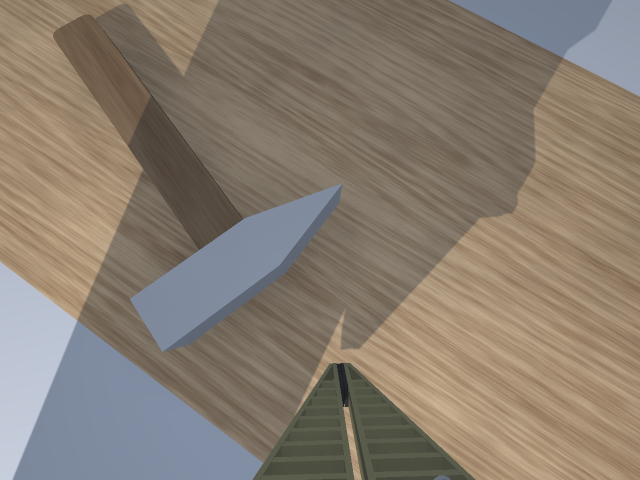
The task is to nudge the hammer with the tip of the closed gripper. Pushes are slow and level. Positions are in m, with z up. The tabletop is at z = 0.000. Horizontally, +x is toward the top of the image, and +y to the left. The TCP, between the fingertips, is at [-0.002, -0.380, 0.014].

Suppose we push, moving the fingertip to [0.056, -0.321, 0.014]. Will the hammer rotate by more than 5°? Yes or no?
No
